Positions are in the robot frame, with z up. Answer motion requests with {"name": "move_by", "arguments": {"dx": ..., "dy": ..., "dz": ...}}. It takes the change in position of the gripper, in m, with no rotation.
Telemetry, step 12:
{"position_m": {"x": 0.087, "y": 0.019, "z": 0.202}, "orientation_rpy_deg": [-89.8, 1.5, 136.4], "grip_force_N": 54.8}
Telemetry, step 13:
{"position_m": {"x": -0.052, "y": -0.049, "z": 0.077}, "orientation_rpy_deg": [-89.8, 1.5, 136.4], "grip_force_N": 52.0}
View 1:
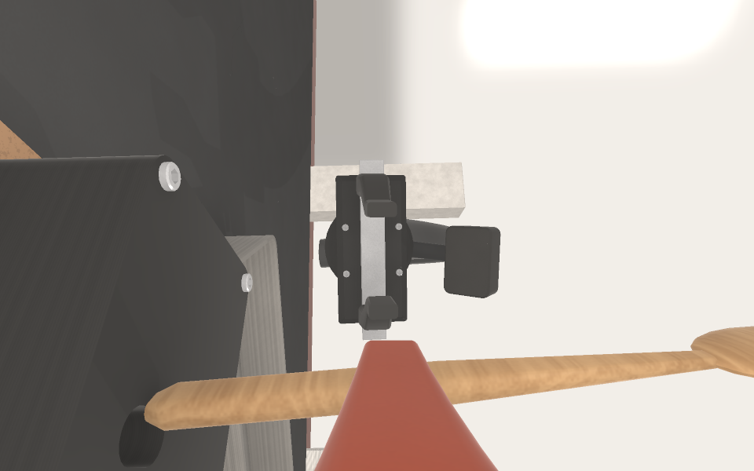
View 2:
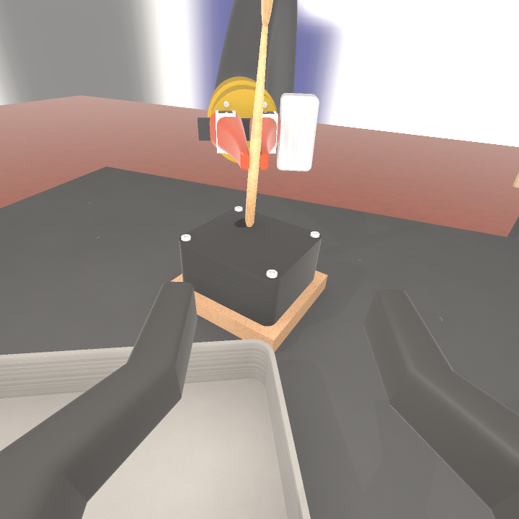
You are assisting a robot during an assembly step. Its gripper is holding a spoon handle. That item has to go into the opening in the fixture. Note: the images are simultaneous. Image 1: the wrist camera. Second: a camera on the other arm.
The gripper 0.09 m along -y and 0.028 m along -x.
{"name": "move_by", "arguments": {"dx": -0.028, "dy": -0.090, "dz": 0.000}}
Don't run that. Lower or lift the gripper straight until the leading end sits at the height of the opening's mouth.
{"name": "move_by", "arguments": {"dx": 0.000, "dy": 0.000, "dz": 0.000}}
